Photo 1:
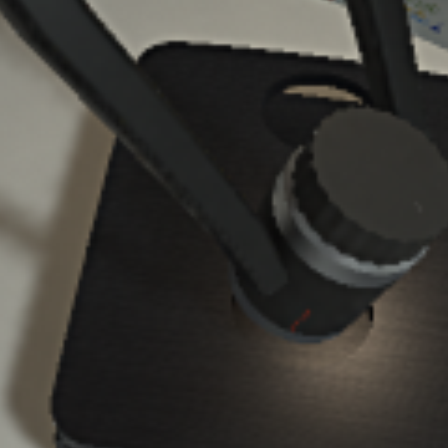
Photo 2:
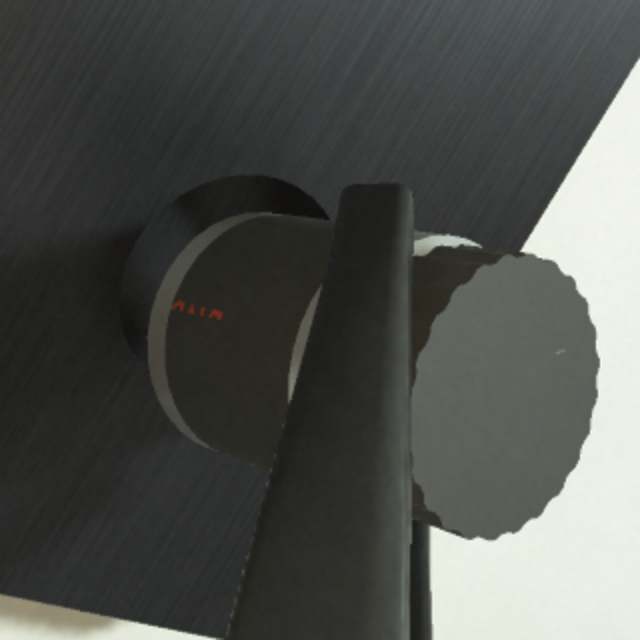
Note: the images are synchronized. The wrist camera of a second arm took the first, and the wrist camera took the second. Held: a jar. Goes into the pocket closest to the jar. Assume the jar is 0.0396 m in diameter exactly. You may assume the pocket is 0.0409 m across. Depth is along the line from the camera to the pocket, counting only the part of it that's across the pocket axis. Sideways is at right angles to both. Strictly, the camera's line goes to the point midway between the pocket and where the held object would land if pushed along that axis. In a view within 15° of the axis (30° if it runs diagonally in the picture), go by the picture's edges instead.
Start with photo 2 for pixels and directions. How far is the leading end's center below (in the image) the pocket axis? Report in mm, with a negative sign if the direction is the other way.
+3.9

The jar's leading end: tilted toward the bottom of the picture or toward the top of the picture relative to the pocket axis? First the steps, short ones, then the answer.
Leading end at (247, 331)
50 mm back along its center line: (469, 387)
If it were straight, that would be at (399, 486)
The difference has a component of 119.8 px toward the top of the picture
At about 7.6 px/mm, that's 119.8 / 7.6 = 15.8 mm
Its tail end leans asin(15.8 / 50) = 18° that way, so its leading end points toward the bottom of the picture
So: down
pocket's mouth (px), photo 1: (302, 307)
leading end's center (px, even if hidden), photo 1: (292, 281)
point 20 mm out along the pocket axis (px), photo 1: (309, 265)
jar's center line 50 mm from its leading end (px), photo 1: (372, 188)
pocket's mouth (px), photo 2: (236, 288)
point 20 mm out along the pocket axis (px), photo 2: (286, 335)
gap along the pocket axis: 10.8 mm
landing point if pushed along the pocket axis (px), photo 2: (222, 306)
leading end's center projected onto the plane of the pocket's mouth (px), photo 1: (289, 303)
